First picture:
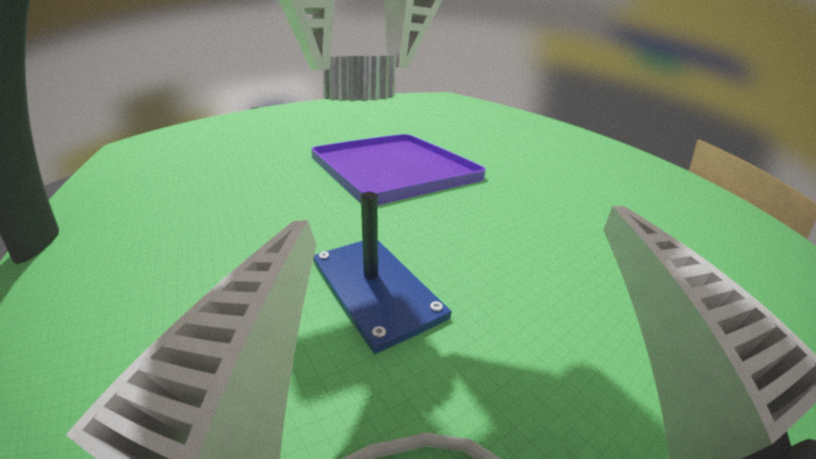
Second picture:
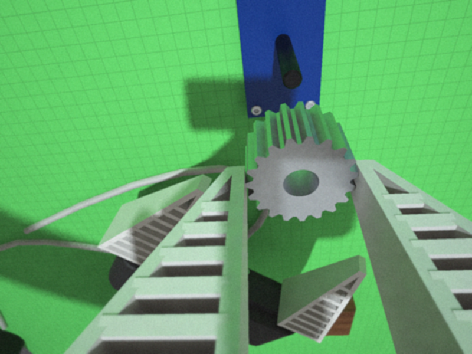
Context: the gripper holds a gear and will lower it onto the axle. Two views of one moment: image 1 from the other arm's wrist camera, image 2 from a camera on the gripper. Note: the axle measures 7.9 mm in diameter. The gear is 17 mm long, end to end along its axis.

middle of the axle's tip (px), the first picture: (369, 194)
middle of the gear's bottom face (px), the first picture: (359, 96)
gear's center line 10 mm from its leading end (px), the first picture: (359, 72)
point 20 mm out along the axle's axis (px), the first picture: (368, 151)
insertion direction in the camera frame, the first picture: [-0.04, 0.86, 0.50]
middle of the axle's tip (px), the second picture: (292, 80)
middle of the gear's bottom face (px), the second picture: (293, 145)
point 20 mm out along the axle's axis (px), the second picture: (298, 104)
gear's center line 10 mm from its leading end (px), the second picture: (297, 167)
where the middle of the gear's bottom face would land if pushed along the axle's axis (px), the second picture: (281, 82)
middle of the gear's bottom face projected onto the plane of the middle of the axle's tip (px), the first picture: (360, 196)

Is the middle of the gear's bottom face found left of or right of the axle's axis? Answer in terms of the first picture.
left

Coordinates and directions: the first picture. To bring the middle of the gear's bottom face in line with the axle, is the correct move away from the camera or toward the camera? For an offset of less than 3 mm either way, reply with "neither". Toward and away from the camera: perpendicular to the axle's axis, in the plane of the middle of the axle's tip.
neither

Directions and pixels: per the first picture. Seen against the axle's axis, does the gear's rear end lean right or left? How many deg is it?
0°
